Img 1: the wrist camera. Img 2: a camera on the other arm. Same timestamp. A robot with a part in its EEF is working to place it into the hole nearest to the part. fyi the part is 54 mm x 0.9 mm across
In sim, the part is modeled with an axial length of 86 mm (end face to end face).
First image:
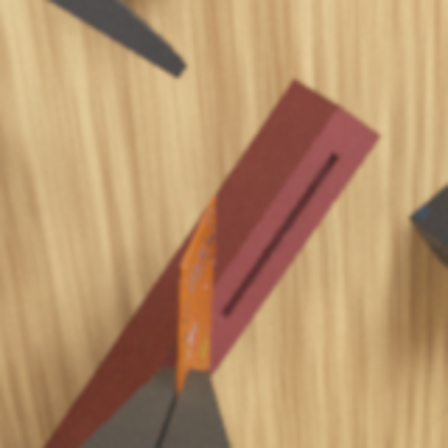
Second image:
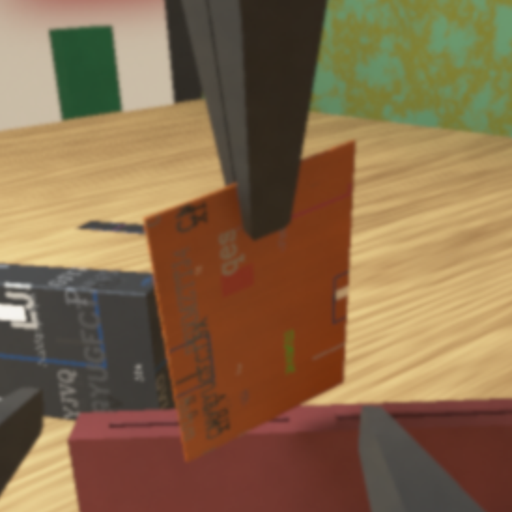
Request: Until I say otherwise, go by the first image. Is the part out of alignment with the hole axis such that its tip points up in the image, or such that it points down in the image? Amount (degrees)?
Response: Down, 11 deg

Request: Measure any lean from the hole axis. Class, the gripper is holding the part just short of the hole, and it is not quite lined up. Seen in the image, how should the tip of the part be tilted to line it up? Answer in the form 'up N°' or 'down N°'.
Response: up 11°

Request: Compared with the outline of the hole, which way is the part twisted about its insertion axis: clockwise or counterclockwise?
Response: It's twisted counterclockwise.

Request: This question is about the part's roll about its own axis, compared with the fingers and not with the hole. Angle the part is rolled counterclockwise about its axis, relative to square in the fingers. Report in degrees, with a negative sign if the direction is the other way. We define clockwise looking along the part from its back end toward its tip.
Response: 0

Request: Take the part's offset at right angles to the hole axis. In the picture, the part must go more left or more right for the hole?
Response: More right

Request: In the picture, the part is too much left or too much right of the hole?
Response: Too much left

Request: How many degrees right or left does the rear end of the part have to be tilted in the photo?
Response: 18° right.

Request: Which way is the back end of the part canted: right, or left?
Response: It's canted left.

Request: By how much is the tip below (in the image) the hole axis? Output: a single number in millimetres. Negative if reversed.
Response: 11.4

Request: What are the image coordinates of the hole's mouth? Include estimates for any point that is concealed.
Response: (278, 238)

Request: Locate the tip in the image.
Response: (210, 293)

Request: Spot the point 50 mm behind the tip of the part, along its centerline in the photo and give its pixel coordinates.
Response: (195, 351)

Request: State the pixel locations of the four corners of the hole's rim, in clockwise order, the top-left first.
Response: (332, 153), (339, 158), (226, 320), (219, 316)

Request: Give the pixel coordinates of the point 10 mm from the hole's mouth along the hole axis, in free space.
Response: (290, 251)

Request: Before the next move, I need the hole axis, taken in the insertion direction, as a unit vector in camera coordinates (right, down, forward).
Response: [-0.30, -0.37, 0.88]

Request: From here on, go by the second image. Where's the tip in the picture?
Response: (268, 420)

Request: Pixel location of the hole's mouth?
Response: (199, 421)

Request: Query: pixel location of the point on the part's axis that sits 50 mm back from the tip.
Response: (261, 296)

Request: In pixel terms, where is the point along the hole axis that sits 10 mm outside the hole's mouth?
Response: (196, 393)

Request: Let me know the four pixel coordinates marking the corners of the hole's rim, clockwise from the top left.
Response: (111, 422), (289, 416), (289, 420), (109, 427)

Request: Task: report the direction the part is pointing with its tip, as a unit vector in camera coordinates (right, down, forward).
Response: [0.03, 0.73, 0.68]

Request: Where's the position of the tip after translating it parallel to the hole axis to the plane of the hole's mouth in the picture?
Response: (269, 437)

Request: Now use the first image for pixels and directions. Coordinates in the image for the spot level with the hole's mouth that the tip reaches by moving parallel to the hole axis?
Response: (205, 285)

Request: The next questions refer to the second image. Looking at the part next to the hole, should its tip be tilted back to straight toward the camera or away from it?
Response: Its tip should be tilted back toward the camera.

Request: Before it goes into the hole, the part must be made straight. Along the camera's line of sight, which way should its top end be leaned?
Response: Away from the camera
